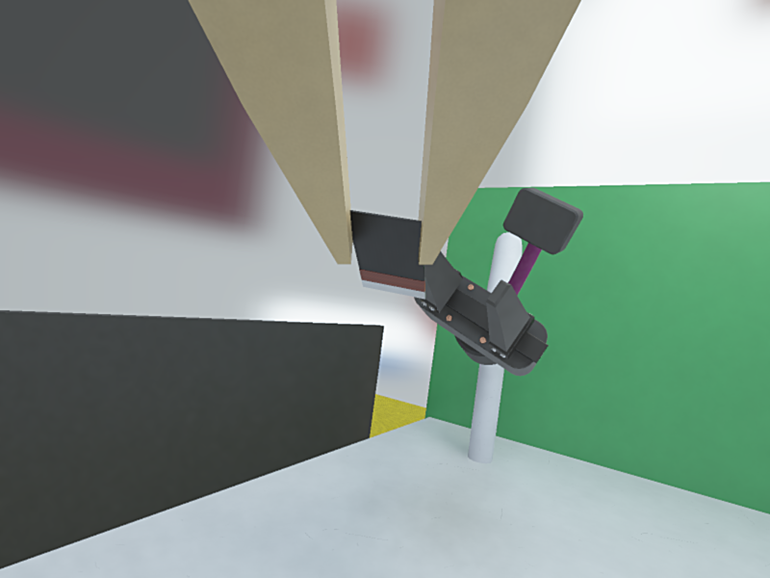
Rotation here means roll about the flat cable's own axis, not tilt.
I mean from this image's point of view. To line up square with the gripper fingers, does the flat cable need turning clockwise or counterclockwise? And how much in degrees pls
Counterclockwise, 18°
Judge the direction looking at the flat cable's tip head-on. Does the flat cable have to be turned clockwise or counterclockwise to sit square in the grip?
Clockwise
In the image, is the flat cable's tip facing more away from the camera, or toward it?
Away
